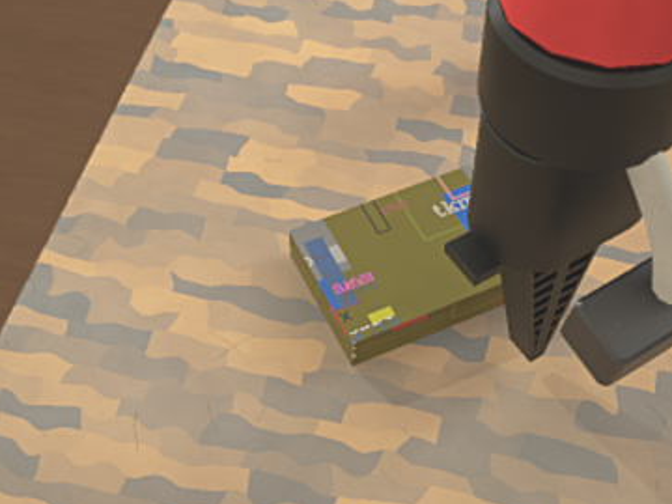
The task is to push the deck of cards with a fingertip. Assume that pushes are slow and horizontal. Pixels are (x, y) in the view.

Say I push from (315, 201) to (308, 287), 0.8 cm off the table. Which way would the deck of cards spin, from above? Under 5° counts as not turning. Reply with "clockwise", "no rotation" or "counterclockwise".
counterclockwise
